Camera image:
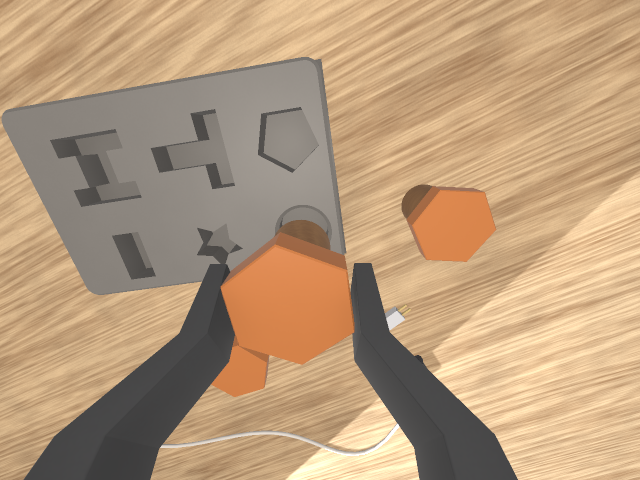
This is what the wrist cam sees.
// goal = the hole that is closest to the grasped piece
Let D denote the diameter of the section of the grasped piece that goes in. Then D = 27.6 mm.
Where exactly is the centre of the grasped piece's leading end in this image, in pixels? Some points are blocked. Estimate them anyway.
(301, 245)
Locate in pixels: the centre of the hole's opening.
(303, 232)
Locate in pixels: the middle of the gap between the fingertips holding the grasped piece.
(293, 283)
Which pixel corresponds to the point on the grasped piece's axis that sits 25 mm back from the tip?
(297, 269)
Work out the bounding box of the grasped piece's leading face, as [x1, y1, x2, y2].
[277, 222, 326, 267]
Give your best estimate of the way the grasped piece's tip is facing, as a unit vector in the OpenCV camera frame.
[0.00, -0.35, 0.94]
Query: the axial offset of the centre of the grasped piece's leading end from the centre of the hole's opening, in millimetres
21.8
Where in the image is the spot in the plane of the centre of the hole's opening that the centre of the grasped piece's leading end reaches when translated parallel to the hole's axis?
(304, 231)
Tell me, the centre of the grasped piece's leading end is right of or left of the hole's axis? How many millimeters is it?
0.4 mm right
